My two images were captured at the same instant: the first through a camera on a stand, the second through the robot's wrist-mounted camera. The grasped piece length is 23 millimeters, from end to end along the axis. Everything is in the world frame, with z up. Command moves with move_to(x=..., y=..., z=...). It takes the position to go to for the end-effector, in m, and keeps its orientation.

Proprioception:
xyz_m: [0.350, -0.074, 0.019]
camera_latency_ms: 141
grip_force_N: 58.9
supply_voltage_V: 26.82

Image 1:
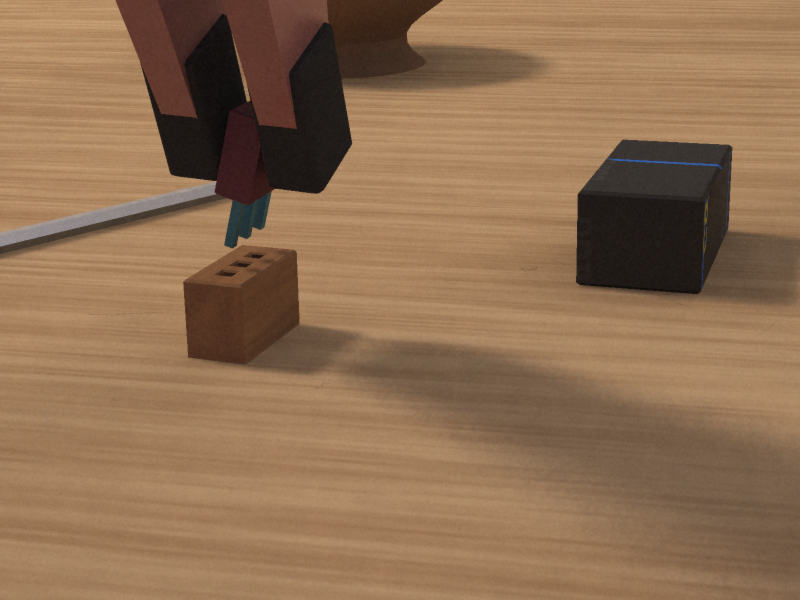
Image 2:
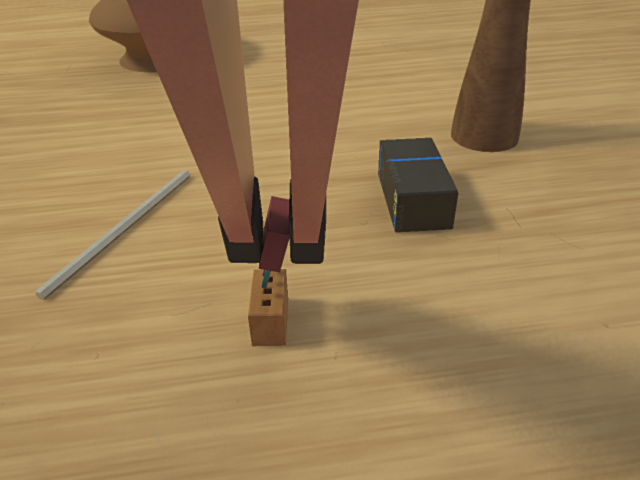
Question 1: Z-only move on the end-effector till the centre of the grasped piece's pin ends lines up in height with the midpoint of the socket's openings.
move_to(x=0.350, y=-0.074, z=0.015)

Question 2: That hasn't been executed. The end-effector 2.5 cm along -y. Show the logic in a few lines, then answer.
Now at [0.350, -0.074, 0.019]
Move by [0.000, -0.025, 0.000]
x: 0.350 + 0.000 = 0.350
y: -0.074 - 0.025 = -0.099
z: 0.019 + 0.000 = 0.019
Answer: move_to(x=0.350, y=-0.099, z=0.019)
